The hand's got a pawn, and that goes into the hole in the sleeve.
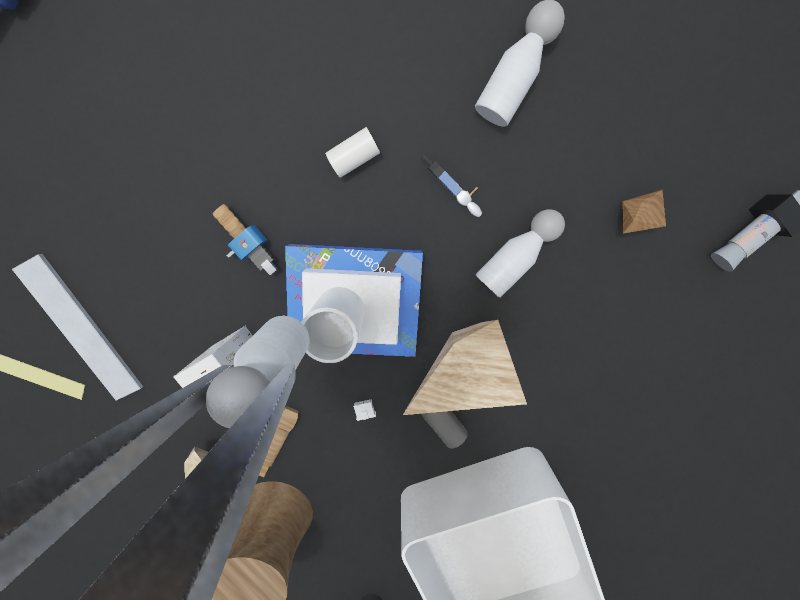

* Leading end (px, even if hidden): [285, 338]
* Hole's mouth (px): [327, 336]
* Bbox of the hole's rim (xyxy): [302, 311, 353, 360]
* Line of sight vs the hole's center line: 23°
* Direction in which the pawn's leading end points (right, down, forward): [0.00, -0.29, 0.96]
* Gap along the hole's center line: 23.5 mm
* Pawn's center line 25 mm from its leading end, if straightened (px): [270, 358]
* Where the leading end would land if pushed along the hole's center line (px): [296, 323]
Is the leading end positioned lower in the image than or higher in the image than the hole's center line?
Higher
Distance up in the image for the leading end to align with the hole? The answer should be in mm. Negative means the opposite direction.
-7.6
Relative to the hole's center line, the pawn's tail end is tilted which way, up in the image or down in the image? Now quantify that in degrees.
0°
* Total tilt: 0°
